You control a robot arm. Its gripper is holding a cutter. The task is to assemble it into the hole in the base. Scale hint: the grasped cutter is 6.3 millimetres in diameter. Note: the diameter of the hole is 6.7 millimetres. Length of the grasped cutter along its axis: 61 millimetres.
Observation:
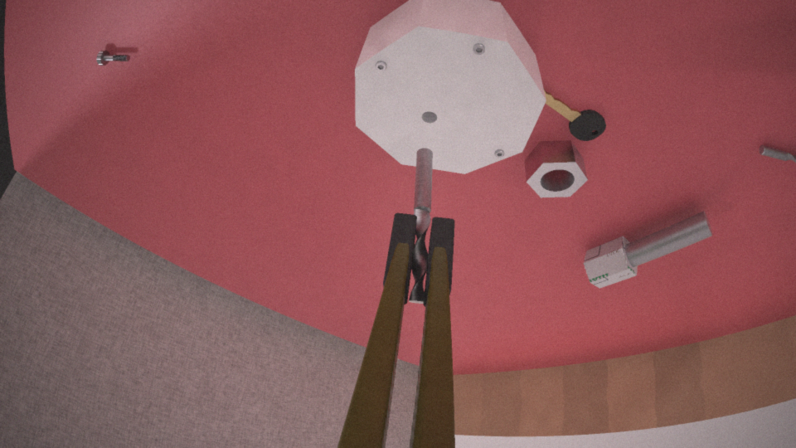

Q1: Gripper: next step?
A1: Tilt the cutter's rear end 3° to the left and 5° nearer to the camera, pivoting on its leading end. Shift the cutter 0.8 mm nearer to the camera. Then slide it straight in.
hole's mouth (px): (429,117)
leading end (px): (424,151)
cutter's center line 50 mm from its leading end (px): (419,271)
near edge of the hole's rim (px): (430,111)
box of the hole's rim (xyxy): [421, 111, 437, 123]
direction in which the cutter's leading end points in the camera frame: [0.07, -0.89, 0.45]
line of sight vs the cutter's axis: 52°
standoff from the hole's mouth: 19.7 mm
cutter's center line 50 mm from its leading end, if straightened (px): (411,266)
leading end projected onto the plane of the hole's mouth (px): (428,118)
